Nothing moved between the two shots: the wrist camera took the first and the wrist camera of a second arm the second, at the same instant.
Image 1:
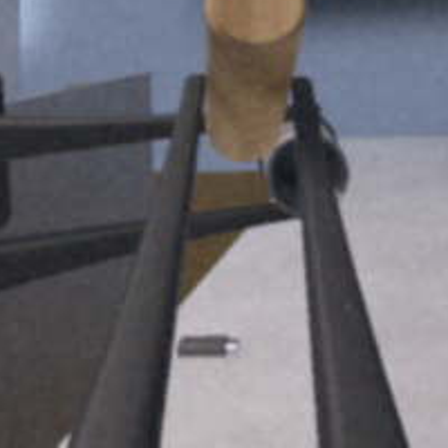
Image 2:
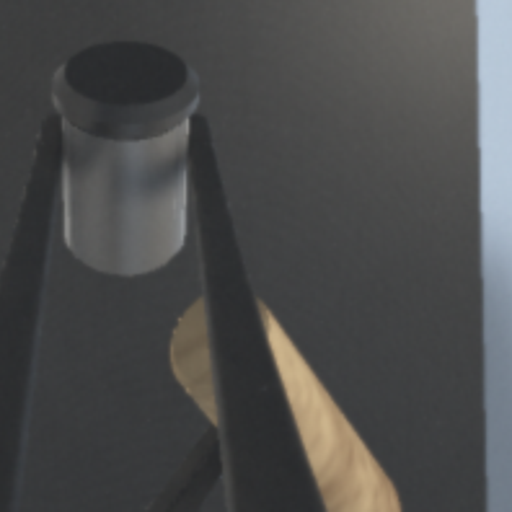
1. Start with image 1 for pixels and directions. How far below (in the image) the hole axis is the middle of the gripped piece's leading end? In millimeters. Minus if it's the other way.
-12.5

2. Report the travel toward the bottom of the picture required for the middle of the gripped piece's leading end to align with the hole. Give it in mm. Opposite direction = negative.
12.5

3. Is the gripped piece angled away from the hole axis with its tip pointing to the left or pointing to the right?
Left

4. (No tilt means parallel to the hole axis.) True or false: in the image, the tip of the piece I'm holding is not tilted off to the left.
False

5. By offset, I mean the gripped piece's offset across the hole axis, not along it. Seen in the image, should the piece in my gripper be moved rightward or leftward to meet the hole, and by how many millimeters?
Rightward, 15.4 mm

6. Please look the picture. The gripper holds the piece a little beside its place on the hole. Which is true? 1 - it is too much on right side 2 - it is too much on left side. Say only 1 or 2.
2

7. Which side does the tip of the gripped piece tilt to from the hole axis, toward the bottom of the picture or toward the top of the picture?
Down

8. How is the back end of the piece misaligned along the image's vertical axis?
Tilted up

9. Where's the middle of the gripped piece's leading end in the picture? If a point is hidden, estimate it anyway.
[243, 126]

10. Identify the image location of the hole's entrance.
[307, 174]

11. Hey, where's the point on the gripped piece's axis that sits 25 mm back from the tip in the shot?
[248, 78]

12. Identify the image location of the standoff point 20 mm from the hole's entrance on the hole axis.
[317, 197]

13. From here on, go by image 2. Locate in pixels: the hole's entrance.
[124, 231]

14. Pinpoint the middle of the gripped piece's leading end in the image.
[216, 334]

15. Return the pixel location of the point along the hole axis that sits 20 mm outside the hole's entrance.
[123, 324]

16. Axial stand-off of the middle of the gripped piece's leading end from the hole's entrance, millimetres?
7.3 mm

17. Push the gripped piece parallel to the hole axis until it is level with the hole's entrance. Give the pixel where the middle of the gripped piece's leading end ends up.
[218, 296]

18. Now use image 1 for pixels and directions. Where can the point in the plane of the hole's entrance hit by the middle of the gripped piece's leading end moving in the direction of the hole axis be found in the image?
[243, 121]

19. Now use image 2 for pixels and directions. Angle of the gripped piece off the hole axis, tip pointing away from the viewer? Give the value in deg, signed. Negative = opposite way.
-9
